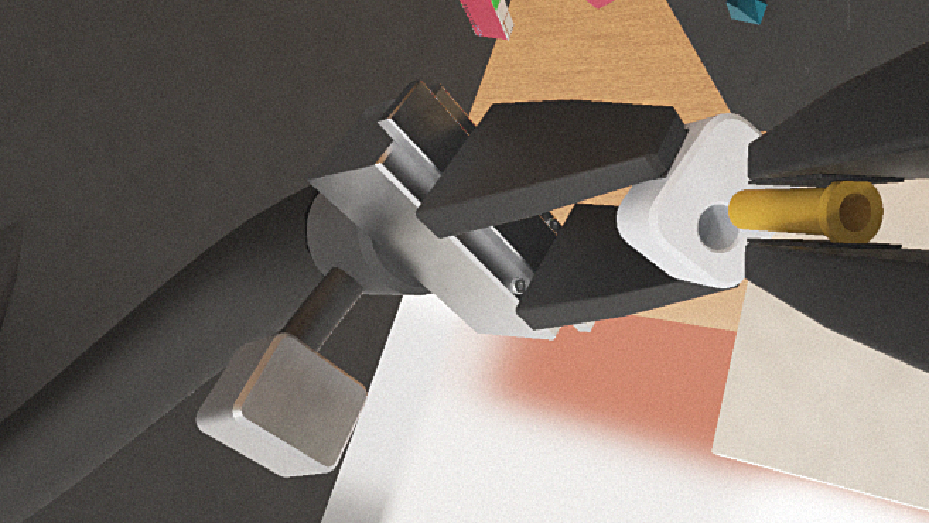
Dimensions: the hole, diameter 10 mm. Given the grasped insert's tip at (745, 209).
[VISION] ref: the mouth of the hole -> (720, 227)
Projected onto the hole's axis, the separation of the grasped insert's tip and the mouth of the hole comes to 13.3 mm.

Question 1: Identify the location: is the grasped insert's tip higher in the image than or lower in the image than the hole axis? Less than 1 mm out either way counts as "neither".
higher
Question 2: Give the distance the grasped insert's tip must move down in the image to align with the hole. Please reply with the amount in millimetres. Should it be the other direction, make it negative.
3.7
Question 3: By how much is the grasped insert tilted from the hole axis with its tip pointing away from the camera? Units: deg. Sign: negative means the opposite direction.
-1.3
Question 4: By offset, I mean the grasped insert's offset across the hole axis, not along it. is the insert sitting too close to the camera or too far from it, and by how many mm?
too close to the camera, 1.7 mm
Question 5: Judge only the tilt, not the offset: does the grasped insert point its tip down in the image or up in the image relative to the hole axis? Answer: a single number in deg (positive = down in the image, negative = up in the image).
-0.8
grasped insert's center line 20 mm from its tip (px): (809, 211)
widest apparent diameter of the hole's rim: 46 px
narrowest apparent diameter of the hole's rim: 41 px
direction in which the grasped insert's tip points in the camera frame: [-0.31, -0.05, 0.95]
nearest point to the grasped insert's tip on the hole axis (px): (752, 228)
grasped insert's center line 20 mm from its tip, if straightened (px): (807, 209)
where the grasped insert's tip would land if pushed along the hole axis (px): (713, 209)
